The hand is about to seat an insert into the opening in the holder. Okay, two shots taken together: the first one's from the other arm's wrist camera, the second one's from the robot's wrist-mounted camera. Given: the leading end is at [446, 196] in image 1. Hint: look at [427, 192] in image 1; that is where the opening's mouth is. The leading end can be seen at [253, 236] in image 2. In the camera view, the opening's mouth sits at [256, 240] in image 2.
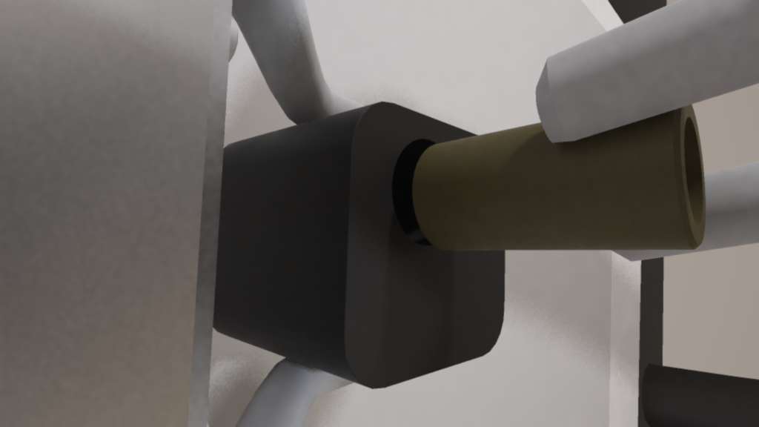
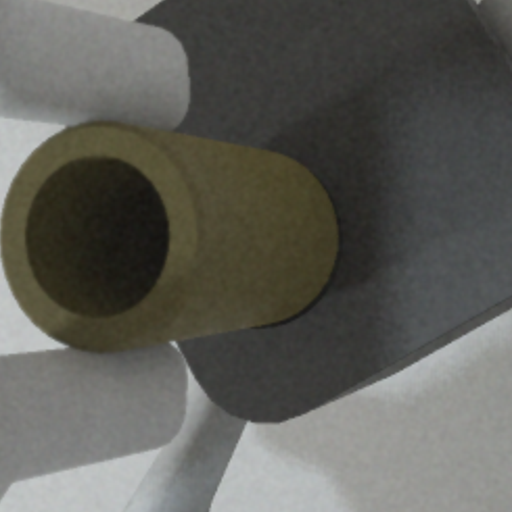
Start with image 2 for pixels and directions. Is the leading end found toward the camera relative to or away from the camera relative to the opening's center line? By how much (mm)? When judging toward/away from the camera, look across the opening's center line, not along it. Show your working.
Image 2: leading end at [253, 236], opening at [256, 240]
Image 1: leading end at [446, 196], opening at [427, 192]
Let g be the gap along the axis, d the offset away from image 2's camera, and s the offset downward in image 2
s ≈ -0.3 mm
In image 2 it looks 0.3 mm out along the axis: 0.31 g + 0.95 d = 0.3
In image 1 it looks 2.6 mm out along the axis: 0.79 g + 0.4 d - 0.46 s = 2.6
Solving: g = 3.5 mm, d = -0.8 mm
=> Toward, 0.8 mm
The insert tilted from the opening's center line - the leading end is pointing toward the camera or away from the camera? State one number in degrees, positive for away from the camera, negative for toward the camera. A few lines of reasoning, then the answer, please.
If it were straight, the insert would be seen about 18° from end-on
It's seen about 21° from end-on
Its tail end leans 21 - 18 = 3° away from the camera, so its leading end points toward the camera
=> -3
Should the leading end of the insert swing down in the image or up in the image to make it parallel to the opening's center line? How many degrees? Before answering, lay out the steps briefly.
Leading end at [253, 236]
20 mm back along its center line: [157, 236]
If it were straight, that would be at [167, 232]
The difference has a component of 3.9 px down in the image
At about 13.58 px/mm, that's 3.9 / 13.58 = 0.3 mm
Its tail end leans asin(0.3 / 20) = 1° that way, so its leading end points up in the image
=> Down, 1°
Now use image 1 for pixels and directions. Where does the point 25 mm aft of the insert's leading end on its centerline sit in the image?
[640, 176]
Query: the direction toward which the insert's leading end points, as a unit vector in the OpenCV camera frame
[-0.73, 0.06, 0.68]
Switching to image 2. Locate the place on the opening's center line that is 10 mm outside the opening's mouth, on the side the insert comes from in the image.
[219, 238]
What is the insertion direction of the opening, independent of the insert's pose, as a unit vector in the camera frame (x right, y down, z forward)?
[0.35, 0.06, 0.93]
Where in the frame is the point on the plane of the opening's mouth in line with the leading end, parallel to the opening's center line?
[265, 237]
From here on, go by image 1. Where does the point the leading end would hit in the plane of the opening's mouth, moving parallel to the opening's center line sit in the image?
[426, 198]
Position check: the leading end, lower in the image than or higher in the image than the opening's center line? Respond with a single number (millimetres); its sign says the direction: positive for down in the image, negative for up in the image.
0.9
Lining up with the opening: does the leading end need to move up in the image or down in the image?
Up
